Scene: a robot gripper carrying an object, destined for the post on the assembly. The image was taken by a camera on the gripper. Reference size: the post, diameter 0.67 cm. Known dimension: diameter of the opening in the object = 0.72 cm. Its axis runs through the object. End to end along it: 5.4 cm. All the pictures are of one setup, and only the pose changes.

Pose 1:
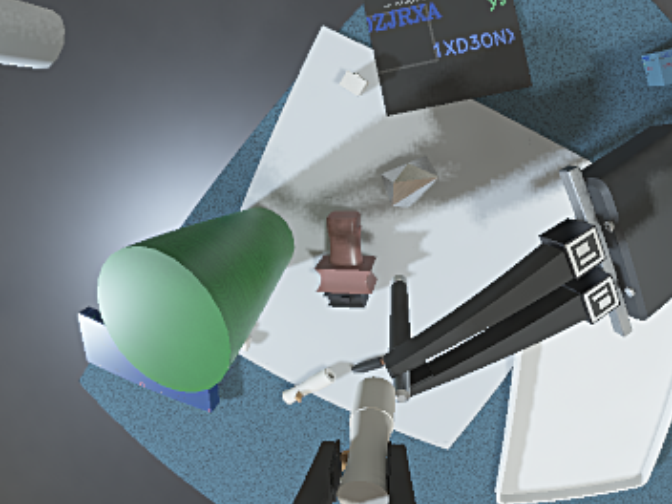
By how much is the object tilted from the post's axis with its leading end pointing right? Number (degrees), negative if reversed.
1.4

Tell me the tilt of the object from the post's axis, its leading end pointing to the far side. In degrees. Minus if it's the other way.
2.5

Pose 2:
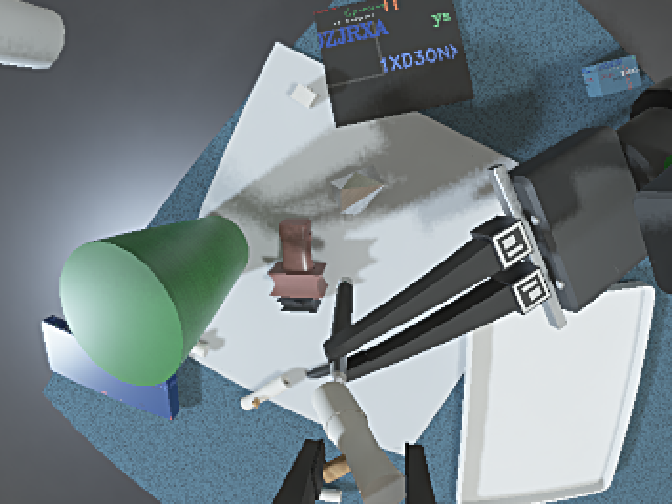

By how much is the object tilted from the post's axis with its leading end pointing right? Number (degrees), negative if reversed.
-17.4

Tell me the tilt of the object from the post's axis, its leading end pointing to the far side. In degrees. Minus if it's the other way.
4.0
